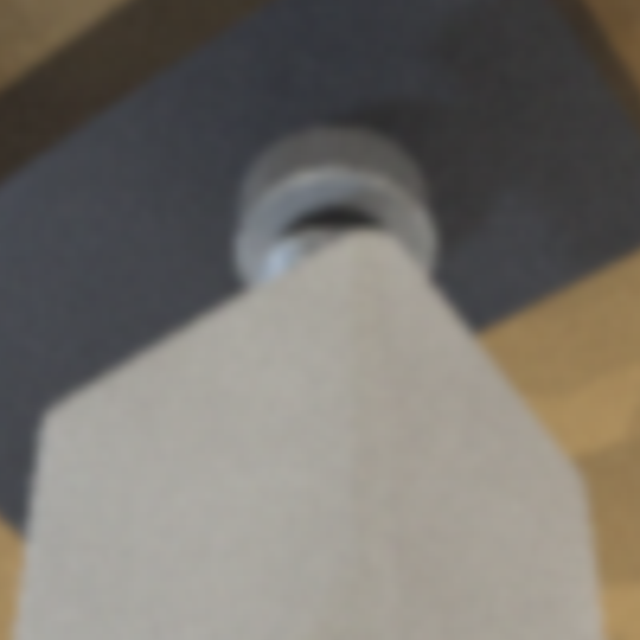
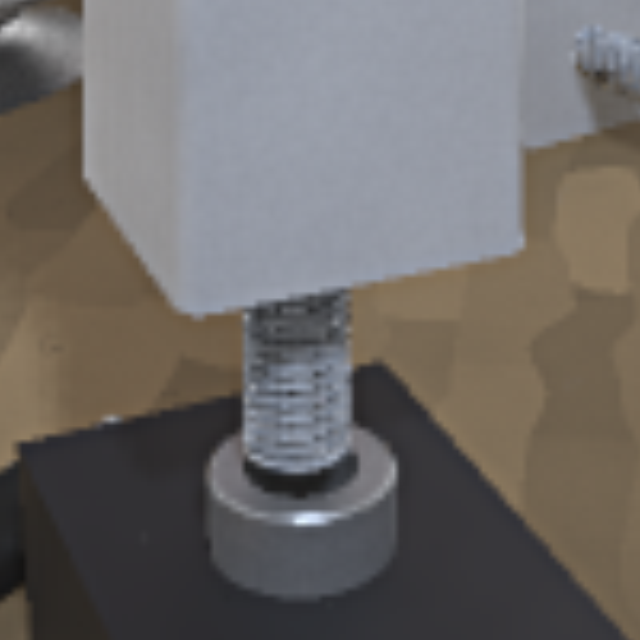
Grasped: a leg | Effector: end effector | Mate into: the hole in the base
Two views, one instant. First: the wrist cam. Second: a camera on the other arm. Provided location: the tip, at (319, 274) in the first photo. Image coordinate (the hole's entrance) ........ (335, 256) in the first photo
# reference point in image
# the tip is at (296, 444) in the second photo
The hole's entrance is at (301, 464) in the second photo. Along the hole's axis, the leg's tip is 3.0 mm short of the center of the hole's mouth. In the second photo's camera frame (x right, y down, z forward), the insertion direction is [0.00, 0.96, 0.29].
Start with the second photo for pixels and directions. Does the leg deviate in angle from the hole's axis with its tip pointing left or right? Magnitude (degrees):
1° left
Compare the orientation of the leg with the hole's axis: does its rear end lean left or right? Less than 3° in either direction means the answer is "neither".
neither
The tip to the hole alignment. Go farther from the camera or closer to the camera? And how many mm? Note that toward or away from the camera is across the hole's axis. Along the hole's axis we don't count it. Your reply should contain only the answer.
1 mm farther
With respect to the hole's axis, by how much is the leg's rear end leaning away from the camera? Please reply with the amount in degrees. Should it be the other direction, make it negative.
-1
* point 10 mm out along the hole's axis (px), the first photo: (337, 322)
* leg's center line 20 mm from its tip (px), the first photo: (319, 424)
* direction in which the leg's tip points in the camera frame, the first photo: [0.00, -0.76, 0.65]
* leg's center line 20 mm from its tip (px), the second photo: (295, 247)
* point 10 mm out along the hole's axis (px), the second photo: (299, 368)
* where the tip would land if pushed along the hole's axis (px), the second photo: (297, 473)
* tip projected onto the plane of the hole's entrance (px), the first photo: (319, 255)
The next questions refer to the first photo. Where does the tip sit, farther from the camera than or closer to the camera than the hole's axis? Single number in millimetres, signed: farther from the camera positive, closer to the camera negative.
0
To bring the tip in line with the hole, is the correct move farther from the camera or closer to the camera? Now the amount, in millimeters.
0 mm
